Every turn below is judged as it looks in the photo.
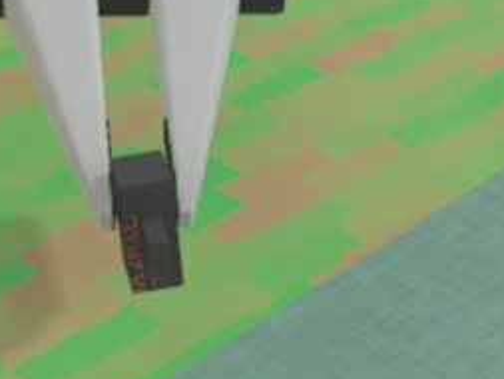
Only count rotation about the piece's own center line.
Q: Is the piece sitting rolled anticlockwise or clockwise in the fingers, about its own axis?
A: anticlockwise
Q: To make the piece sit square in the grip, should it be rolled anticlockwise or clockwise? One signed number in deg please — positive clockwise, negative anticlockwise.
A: +6.7
